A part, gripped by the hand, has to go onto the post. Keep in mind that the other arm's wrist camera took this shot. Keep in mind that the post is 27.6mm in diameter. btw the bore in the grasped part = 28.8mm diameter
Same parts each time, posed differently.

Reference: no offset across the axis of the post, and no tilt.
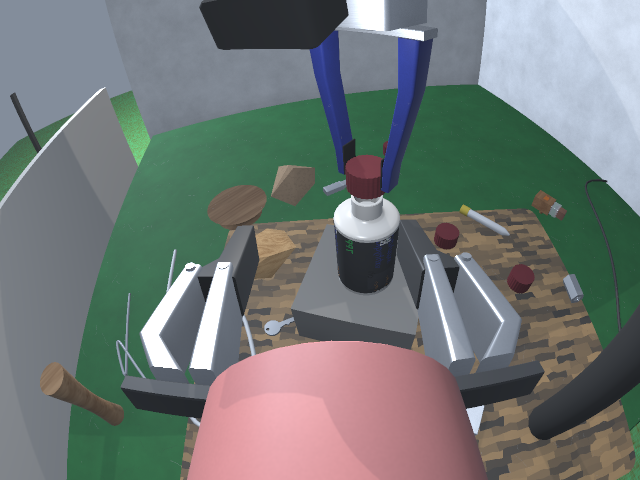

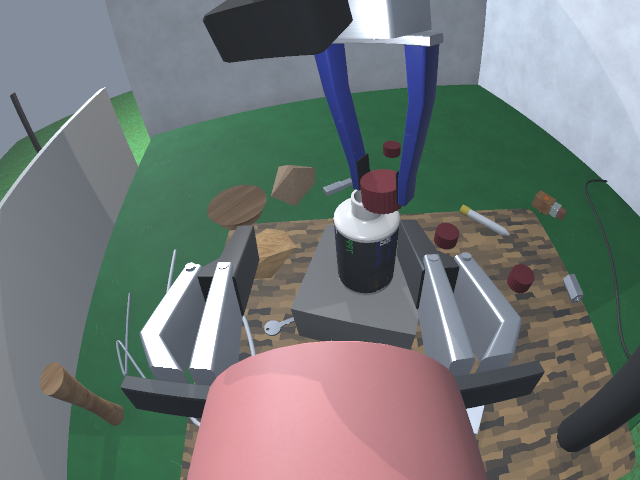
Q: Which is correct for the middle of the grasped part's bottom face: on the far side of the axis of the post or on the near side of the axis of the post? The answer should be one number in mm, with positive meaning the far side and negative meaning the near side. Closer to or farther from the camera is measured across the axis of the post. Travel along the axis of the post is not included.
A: -11.2
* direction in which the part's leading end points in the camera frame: [0.15, 0.74, 0.65]
